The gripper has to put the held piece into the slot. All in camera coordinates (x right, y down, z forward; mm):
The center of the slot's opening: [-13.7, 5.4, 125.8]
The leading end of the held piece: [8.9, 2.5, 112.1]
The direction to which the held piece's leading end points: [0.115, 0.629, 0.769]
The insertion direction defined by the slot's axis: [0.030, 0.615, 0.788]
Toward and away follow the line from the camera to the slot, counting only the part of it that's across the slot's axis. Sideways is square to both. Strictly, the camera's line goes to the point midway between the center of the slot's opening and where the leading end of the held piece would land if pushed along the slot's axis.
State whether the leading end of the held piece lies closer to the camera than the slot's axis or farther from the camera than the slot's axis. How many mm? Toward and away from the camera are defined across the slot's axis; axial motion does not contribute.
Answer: closer, 7.9 mm
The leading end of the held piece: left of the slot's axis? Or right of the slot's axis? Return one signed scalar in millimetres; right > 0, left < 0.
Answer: 22.4
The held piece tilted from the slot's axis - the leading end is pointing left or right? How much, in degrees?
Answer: right, 5 deg
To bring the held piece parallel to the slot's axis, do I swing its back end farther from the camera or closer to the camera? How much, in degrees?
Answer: closer, 2 deg
